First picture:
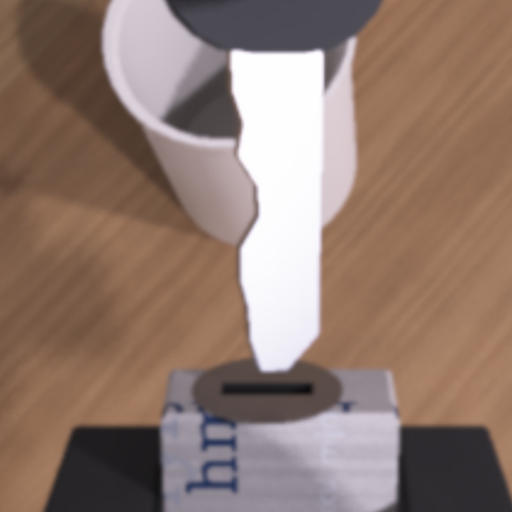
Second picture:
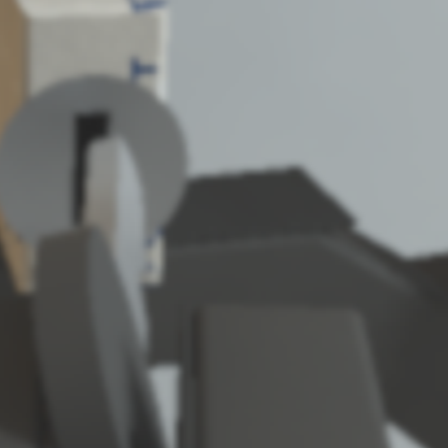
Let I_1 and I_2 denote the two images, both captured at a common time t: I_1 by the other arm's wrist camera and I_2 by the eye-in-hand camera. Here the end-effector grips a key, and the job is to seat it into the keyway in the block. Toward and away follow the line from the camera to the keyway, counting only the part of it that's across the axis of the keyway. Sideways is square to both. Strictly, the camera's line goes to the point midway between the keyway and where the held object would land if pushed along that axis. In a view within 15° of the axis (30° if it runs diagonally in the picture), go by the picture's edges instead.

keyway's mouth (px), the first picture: (267, 389)
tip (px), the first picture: (271, 367)
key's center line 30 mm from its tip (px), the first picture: (273, 22)
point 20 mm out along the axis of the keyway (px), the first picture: (266, 179)
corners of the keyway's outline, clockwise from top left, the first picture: (222, 383), (312, 383), (313, 395), (220, 395)
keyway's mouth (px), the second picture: (90, 168)
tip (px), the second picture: (121, 177)
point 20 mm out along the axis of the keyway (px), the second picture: (146, 282)
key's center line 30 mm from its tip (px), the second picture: (114, 362)
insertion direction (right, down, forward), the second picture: [-0.19, -0.37, 0.91]
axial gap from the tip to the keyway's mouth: 3.0 mm
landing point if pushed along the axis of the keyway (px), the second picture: (113, 162)
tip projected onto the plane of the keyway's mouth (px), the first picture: (271, 397)
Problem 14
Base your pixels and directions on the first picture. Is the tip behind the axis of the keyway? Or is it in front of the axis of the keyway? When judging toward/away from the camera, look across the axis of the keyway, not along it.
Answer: in front
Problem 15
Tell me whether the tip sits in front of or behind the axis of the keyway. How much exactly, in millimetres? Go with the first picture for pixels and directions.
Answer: in front, 1.6 mm
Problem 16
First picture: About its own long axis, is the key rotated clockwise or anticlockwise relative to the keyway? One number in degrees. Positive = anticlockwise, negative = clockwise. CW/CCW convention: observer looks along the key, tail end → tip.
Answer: 16
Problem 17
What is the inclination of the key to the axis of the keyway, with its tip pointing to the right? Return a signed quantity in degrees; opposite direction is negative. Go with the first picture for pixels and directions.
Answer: -1
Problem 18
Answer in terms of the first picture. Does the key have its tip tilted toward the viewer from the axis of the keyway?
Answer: yes
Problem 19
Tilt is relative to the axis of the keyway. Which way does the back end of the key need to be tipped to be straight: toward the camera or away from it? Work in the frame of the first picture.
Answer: The back end needs to be tipped toward the camera.
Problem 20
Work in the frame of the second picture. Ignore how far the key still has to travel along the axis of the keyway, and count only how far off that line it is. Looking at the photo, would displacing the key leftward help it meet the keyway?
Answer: Yes
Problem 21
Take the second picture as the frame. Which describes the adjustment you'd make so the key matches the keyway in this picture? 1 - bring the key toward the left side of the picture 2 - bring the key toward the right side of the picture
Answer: 1
